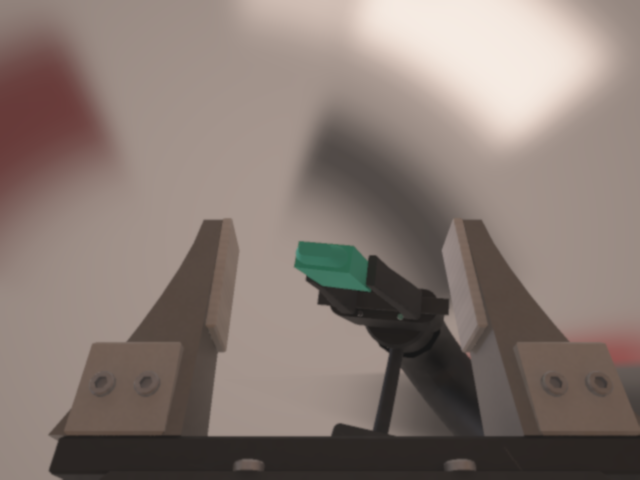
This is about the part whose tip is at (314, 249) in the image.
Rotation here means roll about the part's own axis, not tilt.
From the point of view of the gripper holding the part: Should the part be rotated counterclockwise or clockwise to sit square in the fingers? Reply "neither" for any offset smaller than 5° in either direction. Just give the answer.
neither
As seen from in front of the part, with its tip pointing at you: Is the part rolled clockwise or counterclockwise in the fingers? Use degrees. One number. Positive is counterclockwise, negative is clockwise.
-3
